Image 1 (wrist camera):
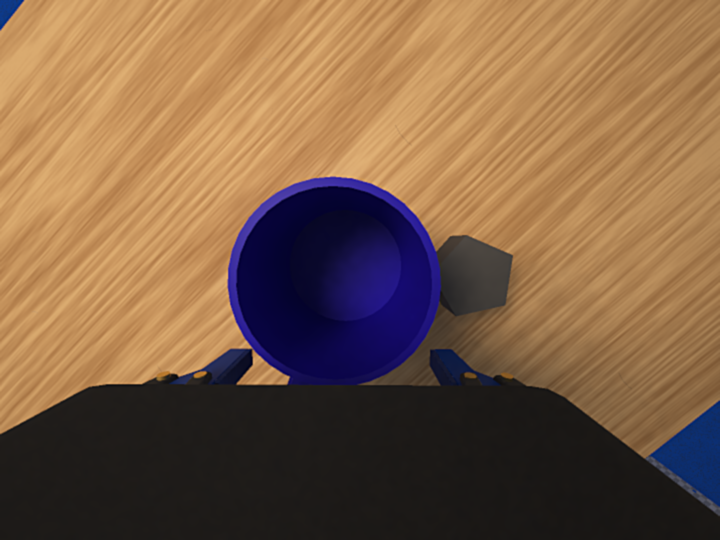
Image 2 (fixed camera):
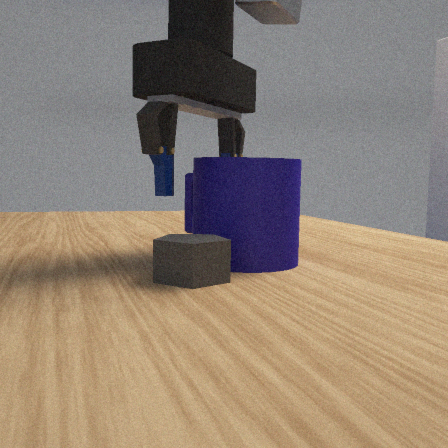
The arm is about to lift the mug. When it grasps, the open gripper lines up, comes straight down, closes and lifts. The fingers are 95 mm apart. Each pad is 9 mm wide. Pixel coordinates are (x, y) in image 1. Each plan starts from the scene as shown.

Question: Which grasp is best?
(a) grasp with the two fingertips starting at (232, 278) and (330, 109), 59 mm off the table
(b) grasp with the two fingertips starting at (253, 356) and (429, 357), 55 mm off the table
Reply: (b)
